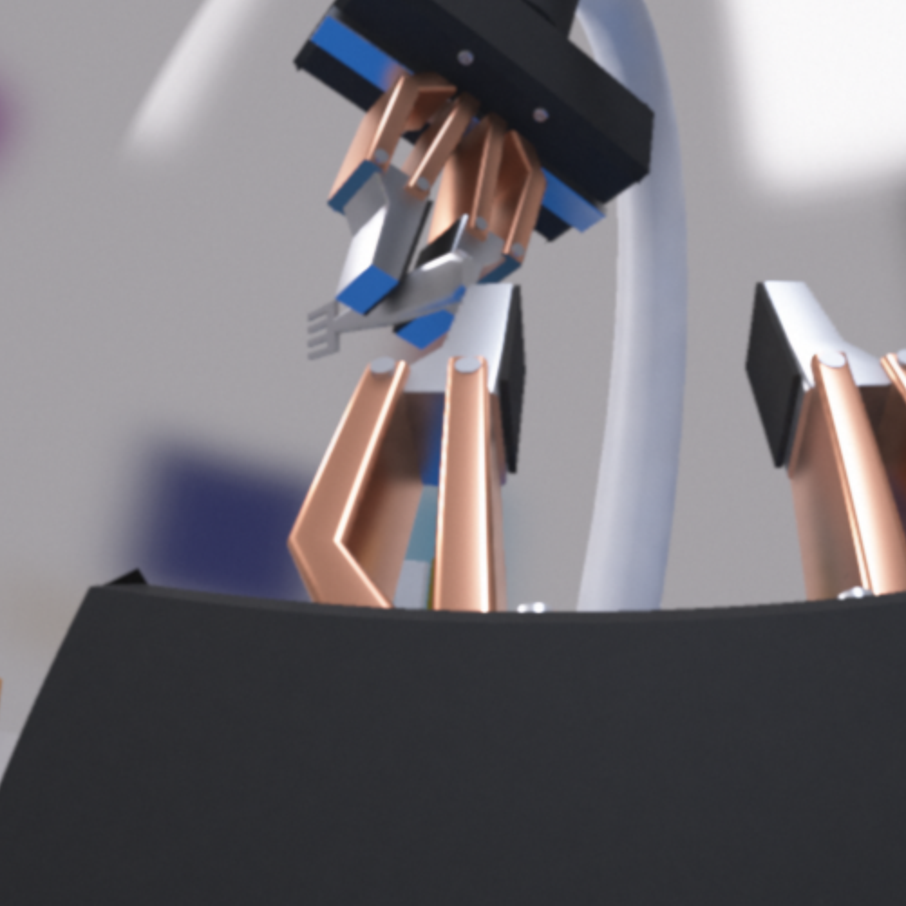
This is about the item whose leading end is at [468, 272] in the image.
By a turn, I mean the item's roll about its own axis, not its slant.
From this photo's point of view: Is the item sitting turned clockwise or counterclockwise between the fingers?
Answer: Counterclockwise

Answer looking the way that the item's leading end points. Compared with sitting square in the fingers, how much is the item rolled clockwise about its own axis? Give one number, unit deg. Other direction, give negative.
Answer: 28

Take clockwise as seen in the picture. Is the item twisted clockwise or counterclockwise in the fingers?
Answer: Counterclockwise

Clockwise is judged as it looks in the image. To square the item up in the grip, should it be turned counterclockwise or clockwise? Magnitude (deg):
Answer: Clockwise, 28 degrees
